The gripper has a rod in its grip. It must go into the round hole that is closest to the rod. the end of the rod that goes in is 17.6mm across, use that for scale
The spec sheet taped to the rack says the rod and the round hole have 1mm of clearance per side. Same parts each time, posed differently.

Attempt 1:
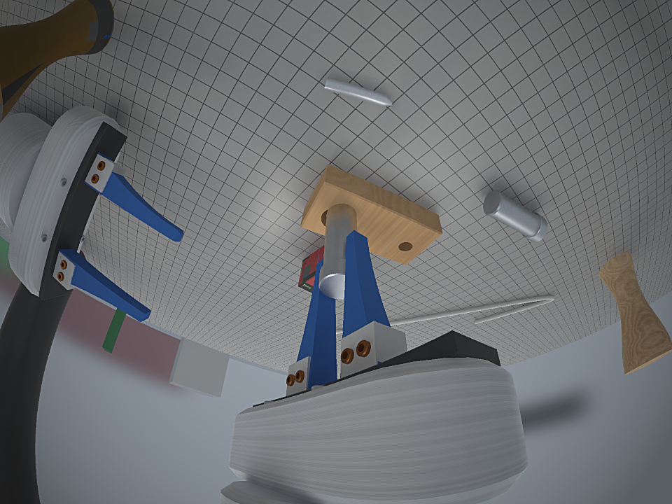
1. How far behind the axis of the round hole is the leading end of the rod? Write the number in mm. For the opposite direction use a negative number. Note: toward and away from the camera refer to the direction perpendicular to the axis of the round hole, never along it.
-5.9
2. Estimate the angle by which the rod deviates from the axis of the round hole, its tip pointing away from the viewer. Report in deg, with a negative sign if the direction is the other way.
5
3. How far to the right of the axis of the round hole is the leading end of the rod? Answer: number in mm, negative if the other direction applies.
2.6
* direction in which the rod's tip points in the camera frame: [0.02, -0.73, 0.68]

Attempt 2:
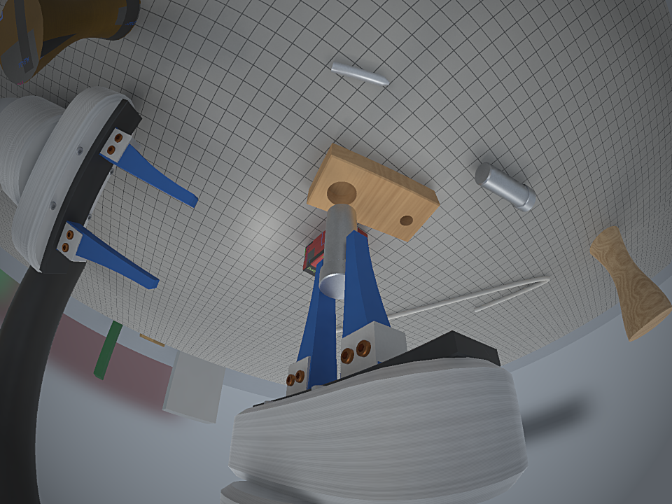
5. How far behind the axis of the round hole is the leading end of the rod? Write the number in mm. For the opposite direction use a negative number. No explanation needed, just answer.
0.0
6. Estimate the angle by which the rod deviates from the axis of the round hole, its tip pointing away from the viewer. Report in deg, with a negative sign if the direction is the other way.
0
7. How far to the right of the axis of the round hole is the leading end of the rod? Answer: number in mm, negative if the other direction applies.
0.0
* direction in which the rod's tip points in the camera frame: [0.02, -0.73, 0.68]

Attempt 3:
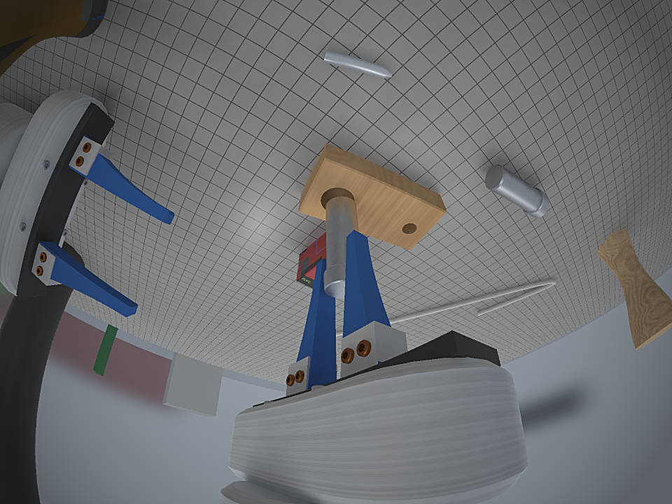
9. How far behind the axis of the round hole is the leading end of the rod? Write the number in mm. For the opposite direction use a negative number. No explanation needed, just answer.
1.6
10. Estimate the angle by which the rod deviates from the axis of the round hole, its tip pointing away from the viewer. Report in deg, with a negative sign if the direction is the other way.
-8
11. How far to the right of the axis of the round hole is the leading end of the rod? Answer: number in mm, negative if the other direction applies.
2.0
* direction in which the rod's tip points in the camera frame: [-0.03, -0.84, 0.54]

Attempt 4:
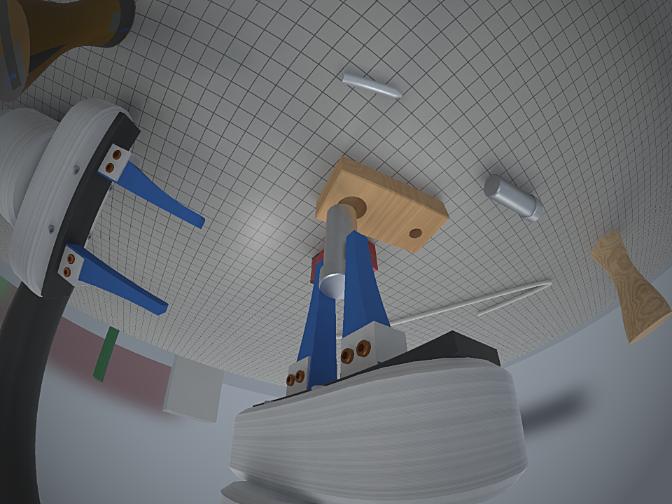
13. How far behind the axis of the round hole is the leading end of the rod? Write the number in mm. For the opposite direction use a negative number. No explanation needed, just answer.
-5.3
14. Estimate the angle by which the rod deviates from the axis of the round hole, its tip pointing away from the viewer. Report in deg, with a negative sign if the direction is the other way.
1
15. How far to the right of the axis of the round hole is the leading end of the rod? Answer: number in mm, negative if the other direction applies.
-6.3
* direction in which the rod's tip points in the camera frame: [0.02, -0.73, 0.68]

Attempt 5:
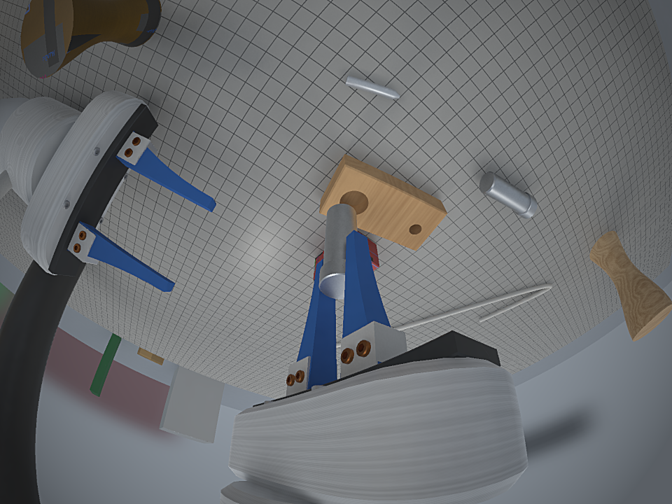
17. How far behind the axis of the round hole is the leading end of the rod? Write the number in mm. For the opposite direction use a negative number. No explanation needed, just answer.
-7.1
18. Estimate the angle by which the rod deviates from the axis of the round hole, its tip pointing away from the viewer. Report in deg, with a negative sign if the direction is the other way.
-4
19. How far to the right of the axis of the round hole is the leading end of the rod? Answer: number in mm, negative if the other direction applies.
-8.1
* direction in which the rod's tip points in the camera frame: [0.02, -0.73, 0.68]
